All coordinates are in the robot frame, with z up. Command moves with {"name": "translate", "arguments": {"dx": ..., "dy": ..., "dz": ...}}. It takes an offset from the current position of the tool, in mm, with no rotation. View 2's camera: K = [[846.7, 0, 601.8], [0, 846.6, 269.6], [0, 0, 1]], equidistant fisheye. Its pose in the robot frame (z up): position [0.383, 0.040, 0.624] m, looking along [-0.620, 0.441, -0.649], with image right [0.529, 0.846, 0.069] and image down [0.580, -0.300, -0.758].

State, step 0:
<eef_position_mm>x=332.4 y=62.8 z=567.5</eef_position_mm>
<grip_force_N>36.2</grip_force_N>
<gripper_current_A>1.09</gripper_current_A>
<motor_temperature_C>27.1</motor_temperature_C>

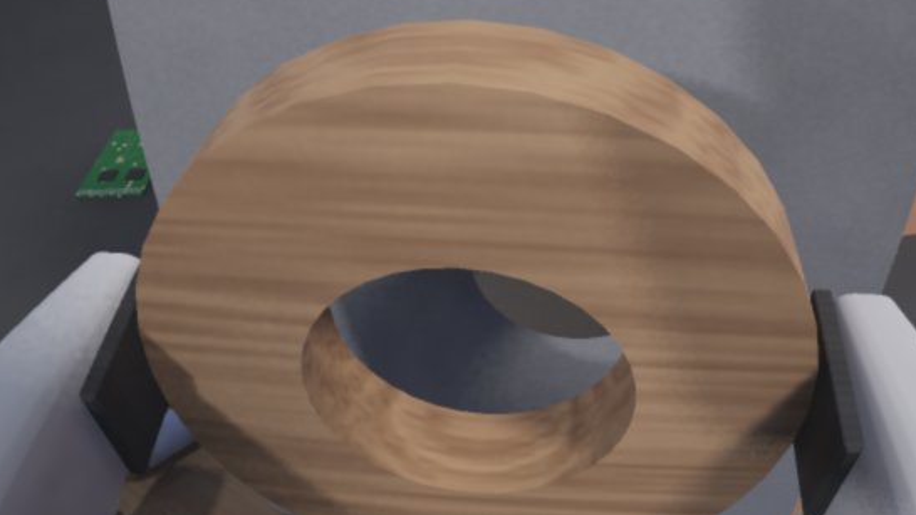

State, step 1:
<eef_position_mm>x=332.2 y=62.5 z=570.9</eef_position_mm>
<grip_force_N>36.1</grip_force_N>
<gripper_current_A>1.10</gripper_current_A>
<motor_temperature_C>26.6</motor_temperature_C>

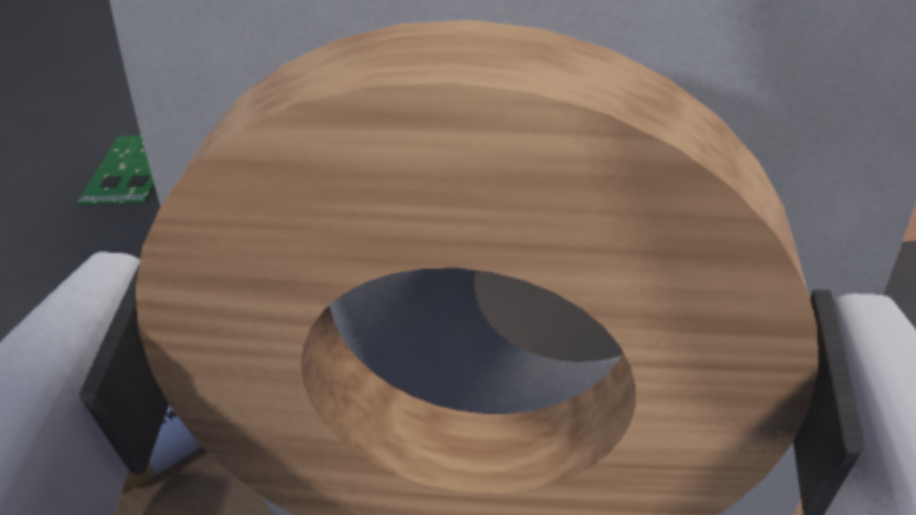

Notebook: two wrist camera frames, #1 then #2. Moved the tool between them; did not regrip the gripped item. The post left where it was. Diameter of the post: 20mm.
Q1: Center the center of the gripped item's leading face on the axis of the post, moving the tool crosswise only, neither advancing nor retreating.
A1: {"name": "translate", "arguments": {"dx": 4.9, "dy": 7.7, "dz": 0.1}}
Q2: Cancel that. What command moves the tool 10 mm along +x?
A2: {"name": "translate", "arguments": {"dx": 10.0, "dy": 0.0, "dz": 0.0}}
